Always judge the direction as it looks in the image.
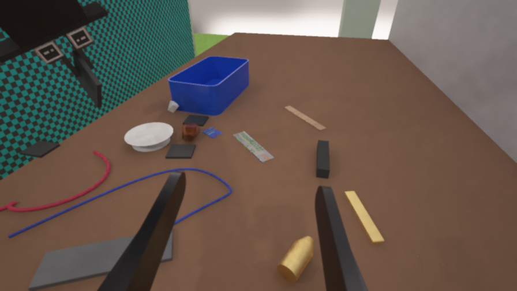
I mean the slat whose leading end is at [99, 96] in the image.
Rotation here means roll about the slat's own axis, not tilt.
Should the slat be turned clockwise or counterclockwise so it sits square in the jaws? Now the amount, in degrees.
counterclockwise, 19°
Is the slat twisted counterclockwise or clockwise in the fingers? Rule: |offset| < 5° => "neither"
clockwise
